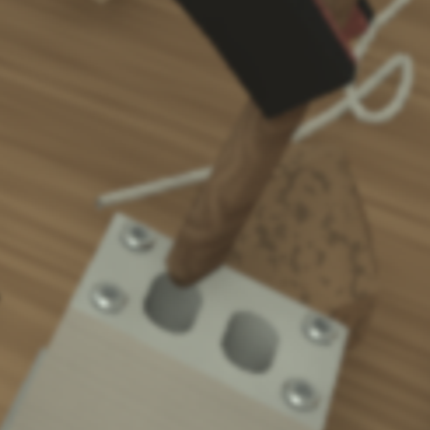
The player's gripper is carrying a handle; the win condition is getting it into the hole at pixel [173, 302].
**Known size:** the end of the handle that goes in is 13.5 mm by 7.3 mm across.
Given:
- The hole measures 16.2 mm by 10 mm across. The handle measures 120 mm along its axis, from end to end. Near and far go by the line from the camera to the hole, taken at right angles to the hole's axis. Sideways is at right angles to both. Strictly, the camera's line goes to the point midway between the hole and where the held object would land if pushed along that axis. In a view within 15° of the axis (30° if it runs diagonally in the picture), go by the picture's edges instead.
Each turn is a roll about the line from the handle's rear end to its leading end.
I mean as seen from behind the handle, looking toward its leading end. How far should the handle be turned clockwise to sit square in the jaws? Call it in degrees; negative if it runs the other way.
-27
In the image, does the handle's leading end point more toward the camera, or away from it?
away
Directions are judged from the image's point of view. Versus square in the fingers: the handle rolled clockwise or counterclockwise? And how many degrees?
clockwise, 27°
